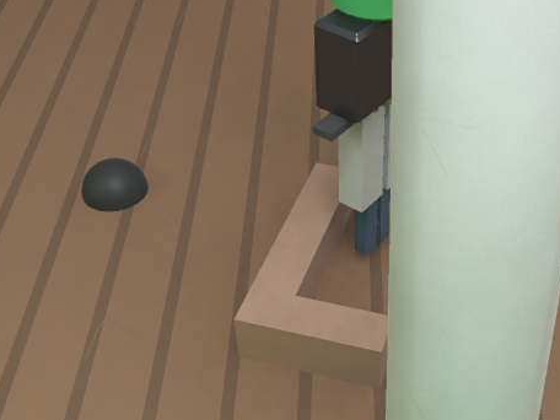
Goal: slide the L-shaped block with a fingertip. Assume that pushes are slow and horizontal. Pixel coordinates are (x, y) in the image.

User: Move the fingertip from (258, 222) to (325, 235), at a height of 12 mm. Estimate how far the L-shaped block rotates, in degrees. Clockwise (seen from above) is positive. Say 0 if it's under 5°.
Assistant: 17
